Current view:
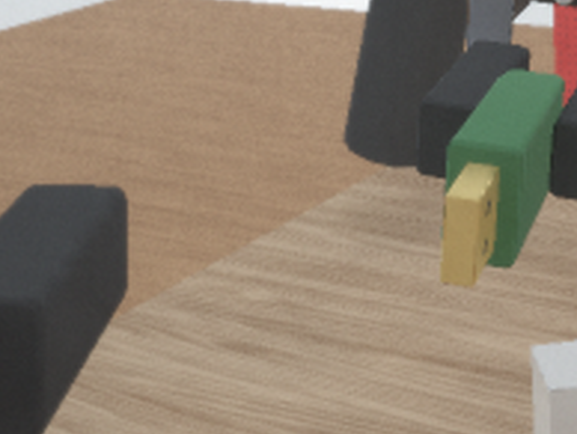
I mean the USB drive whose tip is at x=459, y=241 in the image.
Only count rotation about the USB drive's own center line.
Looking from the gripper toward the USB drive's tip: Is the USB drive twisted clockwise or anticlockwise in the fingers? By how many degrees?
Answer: 0°
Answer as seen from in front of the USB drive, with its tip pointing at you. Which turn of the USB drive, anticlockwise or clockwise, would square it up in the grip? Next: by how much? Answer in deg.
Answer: 0°
